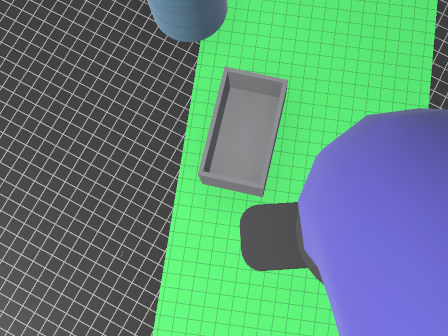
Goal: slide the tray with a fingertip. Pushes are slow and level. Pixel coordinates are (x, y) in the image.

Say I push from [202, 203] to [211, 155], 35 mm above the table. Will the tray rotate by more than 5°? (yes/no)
yes
